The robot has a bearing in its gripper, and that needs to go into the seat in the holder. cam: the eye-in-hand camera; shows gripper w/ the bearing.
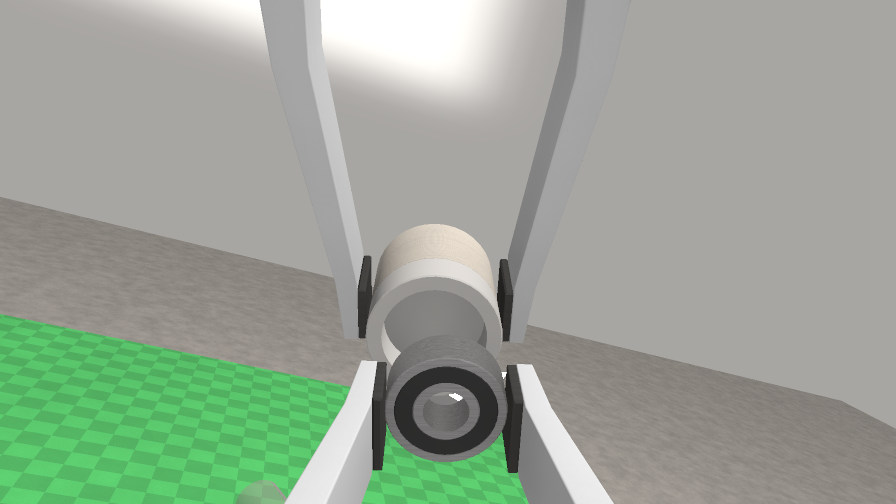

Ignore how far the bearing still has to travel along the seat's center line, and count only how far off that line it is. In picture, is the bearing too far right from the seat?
Yes
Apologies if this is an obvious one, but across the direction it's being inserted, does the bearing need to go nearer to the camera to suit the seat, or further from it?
nearer
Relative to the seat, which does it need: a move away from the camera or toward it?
toward
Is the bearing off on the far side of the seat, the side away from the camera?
Yes
